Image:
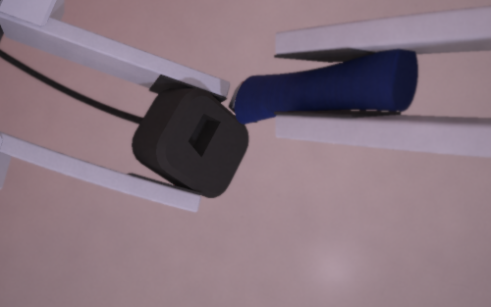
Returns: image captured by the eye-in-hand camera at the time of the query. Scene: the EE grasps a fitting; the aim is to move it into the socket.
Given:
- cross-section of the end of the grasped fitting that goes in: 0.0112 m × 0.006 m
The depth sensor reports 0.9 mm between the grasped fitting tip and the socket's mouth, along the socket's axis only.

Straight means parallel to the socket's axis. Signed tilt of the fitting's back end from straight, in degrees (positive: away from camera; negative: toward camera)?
-6°
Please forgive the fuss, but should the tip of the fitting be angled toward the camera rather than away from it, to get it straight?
Yes
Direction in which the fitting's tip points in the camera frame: [-0.60, 0.09, 0.79]
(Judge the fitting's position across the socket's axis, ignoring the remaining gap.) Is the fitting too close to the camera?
No.
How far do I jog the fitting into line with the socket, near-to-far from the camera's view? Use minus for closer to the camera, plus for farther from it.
-9.7 mm
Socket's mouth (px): [203, 133]
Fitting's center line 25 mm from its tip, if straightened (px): [304, 104]
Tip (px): [236, 101]
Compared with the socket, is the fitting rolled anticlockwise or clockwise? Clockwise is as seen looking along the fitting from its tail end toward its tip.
Anticlockwise
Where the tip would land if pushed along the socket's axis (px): [234, 101]
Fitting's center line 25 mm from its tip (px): [297, 92]
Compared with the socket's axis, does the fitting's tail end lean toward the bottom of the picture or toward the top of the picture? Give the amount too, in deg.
6° up
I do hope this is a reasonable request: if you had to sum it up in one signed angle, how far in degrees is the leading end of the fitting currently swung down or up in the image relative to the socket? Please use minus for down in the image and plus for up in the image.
-6°
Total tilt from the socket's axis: 9°
